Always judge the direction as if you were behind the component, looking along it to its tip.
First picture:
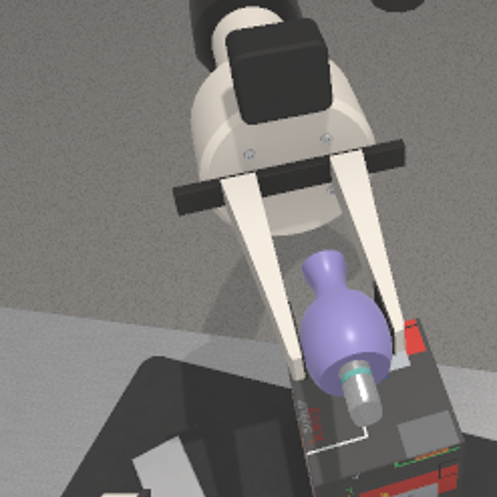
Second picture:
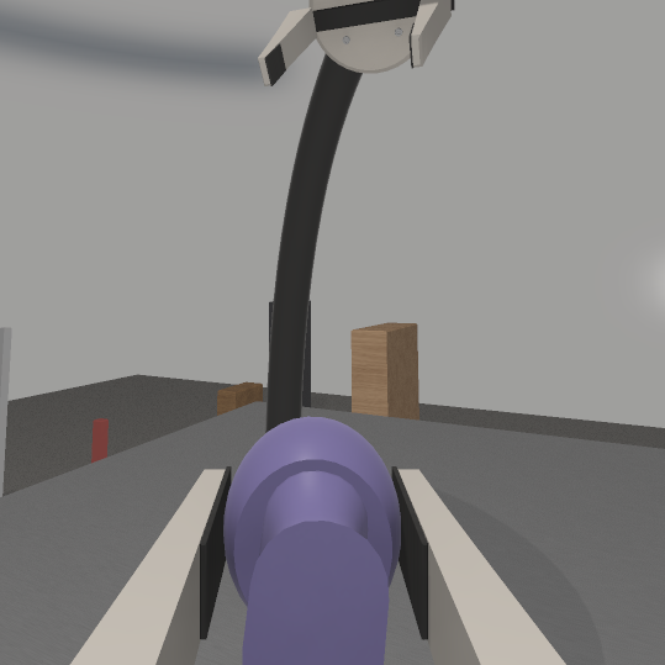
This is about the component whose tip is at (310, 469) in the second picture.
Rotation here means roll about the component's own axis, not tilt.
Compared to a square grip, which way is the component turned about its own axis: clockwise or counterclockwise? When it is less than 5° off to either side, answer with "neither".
clockwise
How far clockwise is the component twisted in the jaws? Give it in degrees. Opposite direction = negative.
+7
